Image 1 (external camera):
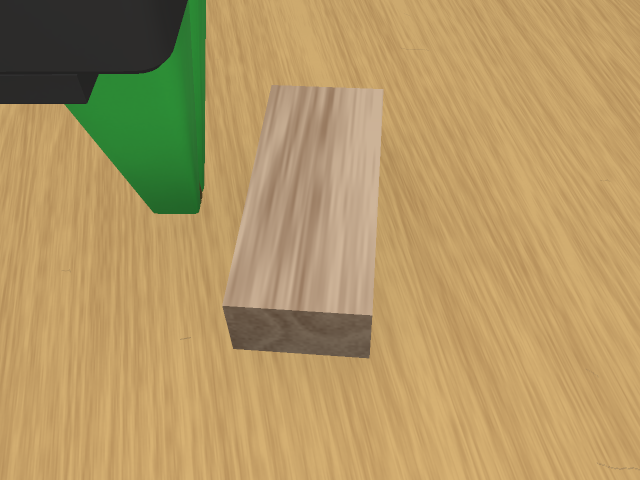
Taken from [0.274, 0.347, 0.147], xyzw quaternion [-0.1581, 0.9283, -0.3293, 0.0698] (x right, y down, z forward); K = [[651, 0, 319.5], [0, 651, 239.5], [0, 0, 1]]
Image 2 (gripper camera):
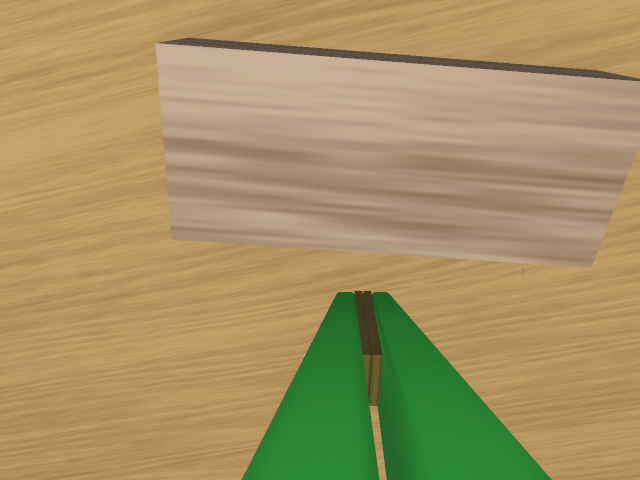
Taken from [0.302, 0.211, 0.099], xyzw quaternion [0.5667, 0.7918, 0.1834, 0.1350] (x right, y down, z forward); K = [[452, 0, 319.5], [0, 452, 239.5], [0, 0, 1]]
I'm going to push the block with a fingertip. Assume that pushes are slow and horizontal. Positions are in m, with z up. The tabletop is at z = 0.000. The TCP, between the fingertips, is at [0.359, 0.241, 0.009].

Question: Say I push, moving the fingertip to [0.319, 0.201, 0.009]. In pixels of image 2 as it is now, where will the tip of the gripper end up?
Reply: [245, 93]

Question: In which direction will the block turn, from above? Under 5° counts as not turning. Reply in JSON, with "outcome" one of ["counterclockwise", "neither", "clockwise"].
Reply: {"outcome": "clockwise"}

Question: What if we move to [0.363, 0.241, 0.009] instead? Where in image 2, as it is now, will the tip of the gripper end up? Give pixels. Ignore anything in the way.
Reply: [356, 323]

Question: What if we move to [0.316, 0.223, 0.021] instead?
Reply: [361, 129]
